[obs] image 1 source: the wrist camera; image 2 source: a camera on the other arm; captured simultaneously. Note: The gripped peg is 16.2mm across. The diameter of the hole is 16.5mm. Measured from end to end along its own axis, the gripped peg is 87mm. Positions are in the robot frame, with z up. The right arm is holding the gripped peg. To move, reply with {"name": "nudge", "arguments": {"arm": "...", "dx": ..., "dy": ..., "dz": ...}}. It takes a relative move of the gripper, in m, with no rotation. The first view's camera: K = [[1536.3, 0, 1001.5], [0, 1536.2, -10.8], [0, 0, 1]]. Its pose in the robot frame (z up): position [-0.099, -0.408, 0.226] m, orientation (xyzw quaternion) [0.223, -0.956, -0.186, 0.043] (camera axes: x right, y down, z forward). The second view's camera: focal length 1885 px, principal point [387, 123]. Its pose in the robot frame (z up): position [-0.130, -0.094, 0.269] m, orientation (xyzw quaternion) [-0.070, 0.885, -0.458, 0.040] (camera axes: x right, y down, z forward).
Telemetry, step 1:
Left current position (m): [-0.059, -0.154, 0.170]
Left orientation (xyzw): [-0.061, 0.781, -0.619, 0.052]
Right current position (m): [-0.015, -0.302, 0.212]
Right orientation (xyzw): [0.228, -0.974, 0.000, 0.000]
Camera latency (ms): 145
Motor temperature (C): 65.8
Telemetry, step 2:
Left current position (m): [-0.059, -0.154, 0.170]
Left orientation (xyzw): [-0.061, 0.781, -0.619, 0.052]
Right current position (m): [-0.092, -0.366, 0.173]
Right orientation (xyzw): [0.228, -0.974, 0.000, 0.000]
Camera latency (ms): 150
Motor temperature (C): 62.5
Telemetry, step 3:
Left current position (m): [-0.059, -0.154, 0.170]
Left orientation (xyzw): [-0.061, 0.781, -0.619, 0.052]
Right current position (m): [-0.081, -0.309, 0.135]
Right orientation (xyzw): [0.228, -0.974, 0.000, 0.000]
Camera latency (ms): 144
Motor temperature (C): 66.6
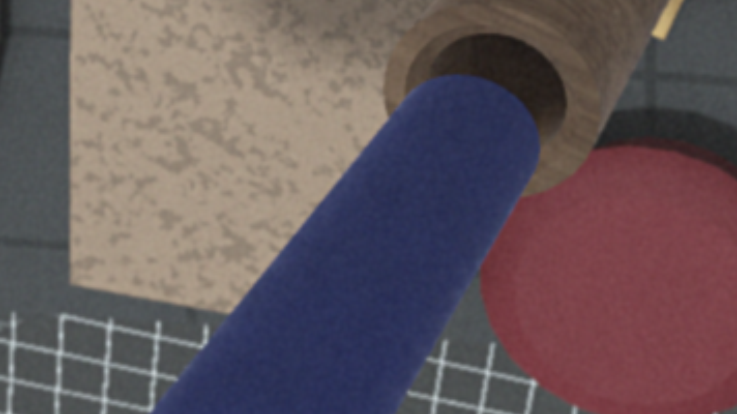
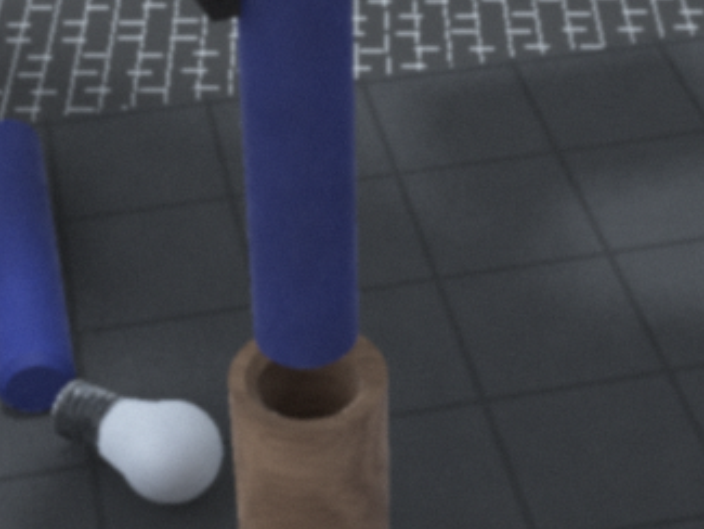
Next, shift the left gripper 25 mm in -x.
{"name": "nudge", "arguments": {"arm": "left", "dx": -0.025, "dy": 0.000, "dz": 0.000}}

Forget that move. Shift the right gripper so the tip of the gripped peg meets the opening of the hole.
{"name": "nudge", "arguments": {"arm": "right", "dx": 0.000, "dy": 0.000, "dz": -0.007}}
